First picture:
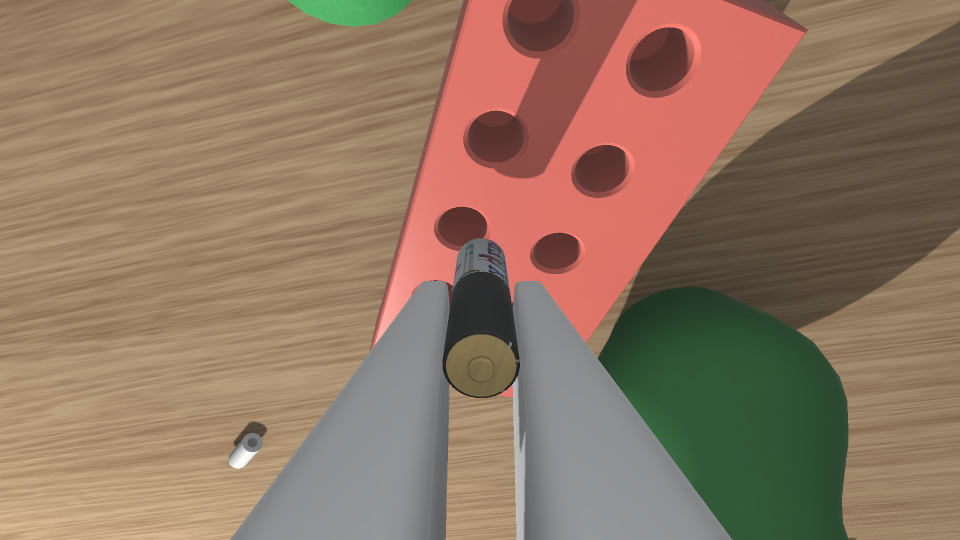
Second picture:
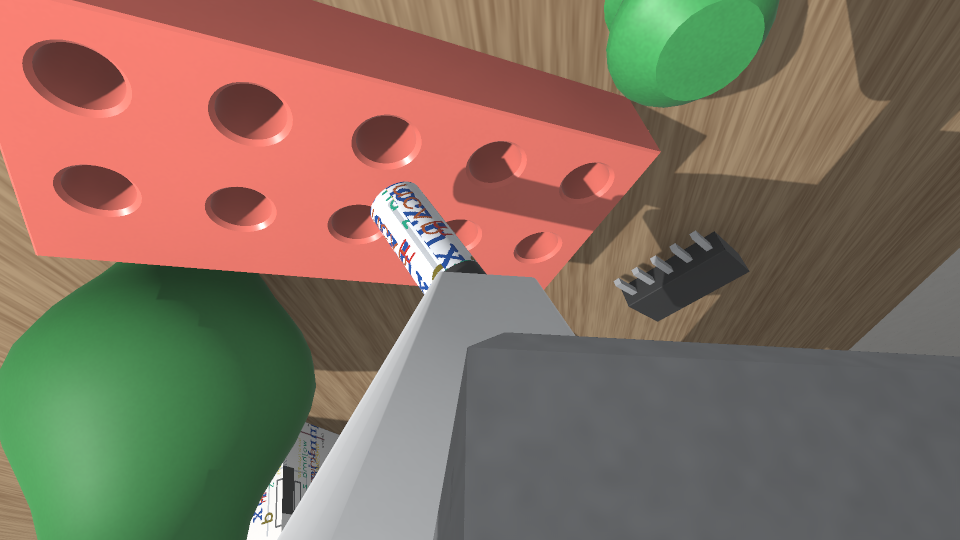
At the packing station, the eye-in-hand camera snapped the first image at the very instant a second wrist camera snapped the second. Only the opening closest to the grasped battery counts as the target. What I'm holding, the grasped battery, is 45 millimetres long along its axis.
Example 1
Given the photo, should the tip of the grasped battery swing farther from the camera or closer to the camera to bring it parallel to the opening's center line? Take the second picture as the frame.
farther

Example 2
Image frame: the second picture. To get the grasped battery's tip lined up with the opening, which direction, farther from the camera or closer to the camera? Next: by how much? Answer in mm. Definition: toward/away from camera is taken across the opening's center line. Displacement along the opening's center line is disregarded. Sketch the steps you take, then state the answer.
The second picture: tip at (395, 202), opening at (387, 143)
The first picture: tip at (481, 261), opening at (462, 229)
Let g be the gap along the axis, d the offset away from the second picture's camera, and s the offset to the right in the second picture
s ≈ -0.1 mm
In the second picture it looks 10.8 mm out along the axis: 0.64 g + 0.77 d = 10.8
In the first picture it looks 4.4 mm across the axis (right is positive): 0.99 d - 0.13 s = 4.4
Solving: g = 11.5 mm, d = 4.4 mm
=> 4.4 mm closer

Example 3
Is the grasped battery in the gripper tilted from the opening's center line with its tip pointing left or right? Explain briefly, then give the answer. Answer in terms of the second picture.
Tip at (395, 202)
10 mm back along its center line: (421, 238)
If it were straight, that would be at (400, 243)
The difference has a component of 21.4 px right
At about 5.69 px/mm, that's 21.4 / 5.69 = 3.8 mm
Its back end leans asin(3.8 / 10) = 22° that way, so its tip points left
=> left

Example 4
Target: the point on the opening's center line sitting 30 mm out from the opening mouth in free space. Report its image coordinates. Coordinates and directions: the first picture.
(457, 325)

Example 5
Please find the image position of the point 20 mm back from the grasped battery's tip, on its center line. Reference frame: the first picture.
(481, 297)

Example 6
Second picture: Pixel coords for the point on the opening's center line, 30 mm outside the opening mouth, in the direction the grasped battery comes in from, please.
(404, 266)

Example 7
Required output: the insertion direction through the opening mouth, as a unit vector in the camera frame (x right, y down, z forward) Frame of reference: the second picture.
[-0.20, -0.80, 0.57]

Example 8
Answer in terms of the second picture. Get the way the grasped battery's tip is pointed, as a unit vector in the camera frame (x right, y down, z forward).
[-0.55, -0.70, 0.45]

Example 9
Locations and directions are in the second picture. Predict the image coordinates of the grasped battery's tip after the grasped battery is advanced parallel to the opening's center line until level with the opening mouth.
(389, 161)

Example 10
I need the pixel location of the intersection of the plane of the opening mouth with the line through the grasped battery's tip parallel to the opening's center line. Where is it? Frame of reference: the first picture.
(481, 228)
